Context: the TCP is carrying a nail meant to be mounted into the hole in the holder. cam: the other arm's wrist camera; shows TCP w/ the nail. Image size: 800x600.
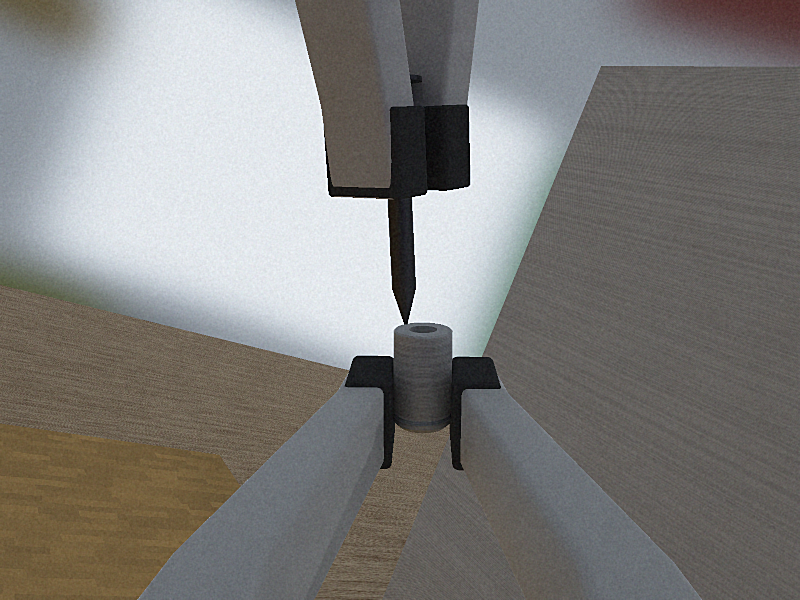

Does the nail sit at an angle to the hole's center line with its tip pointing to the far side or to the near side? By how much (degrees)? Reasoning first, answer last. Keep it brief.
Tip at (405, 324)
20 mm back along its center line: (401, 241)
If it were straight, that would be at (406, 241)
The difference has a component of 0.5 px to the far side
At about 0.58 px/mm, that's 0.5 / 0.58 = 0.9 mm
Its back end leans asin(0.9 / 20) = 3° that way, so its tip points to the near side
So: Near side, 3 degrees

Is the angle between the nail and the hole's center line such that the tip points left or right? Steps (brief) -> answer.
Tip at (405, 324)
20 mm back along its center line: (401, 241)
If it were straight, that would be at (406, 241)
The difference has a component of 4.3 px left
At about 4.25 px/mm, that's 4.3 / 4.25 = 1.0 mm
Its back end leans asin(1.0 / 20) = 3° that way, so its tip points right
So: Right
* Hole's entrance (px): (423, 329)
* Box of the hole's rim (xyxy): [408, 325, 437, 333]
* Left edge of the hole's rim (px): (408, 329)
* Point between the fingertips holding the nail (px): (401, 191)
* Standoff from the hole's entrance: 0.9 mm
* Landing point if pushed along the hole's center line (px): (405, 327)
